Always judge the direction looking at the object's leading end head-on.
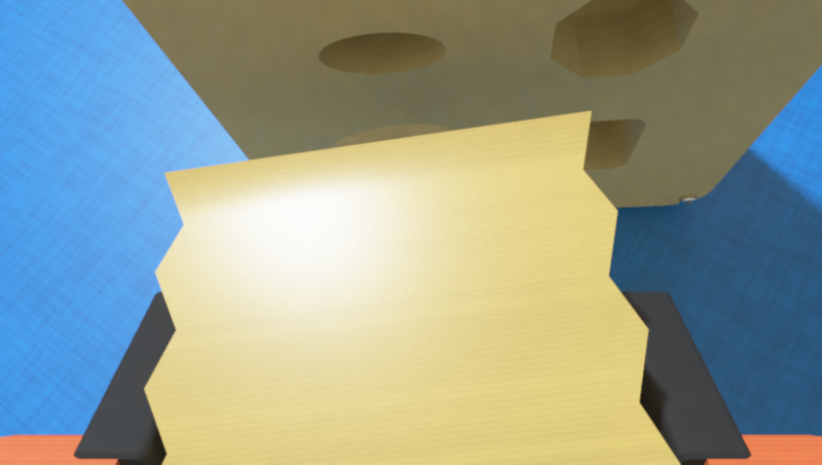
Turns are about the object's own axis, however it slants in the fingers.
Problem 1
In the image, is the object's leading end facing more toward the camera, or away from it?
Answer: Away
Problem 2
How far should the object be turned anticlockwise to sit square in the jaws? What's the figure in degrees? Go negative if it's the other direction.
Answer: +7
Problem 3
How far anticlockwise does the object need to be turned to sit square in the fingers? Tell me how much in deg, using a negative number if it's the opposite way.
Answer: +7
